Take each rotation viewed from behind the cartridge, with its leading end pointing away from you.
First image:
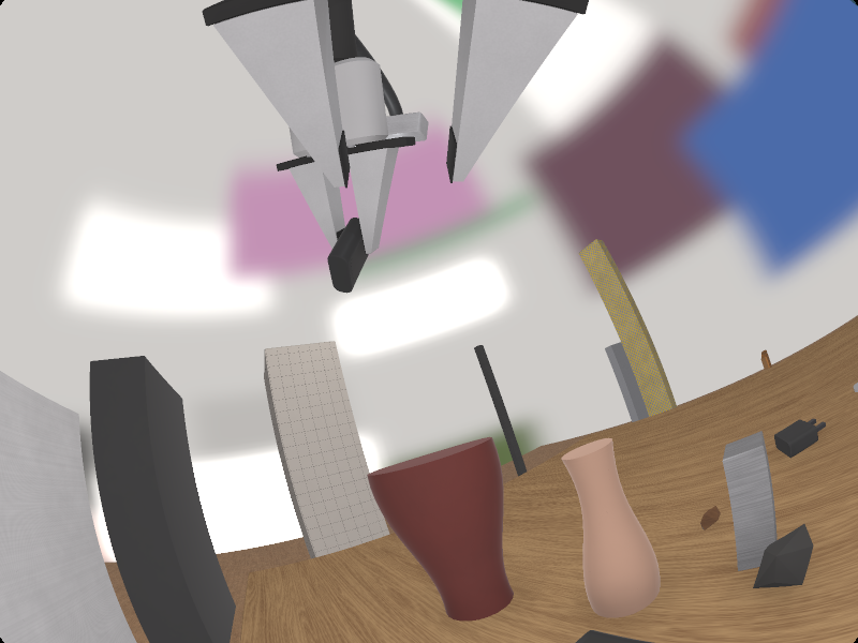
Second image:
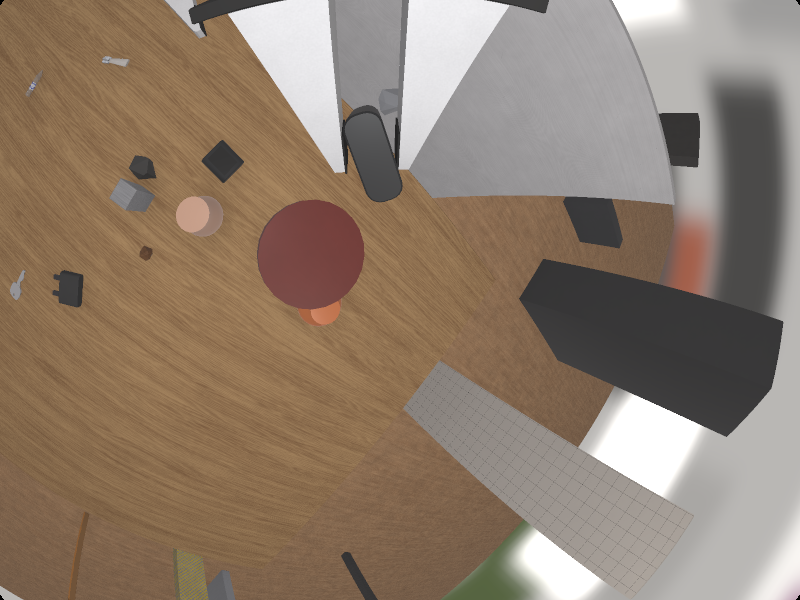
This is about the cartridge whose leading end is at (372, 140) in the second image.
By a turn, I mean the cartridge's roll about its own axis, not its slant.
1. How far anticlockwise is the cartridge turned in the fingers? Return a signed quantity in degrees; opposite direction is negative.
16.6

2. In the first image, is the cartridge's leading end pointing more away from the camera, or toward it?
Toward
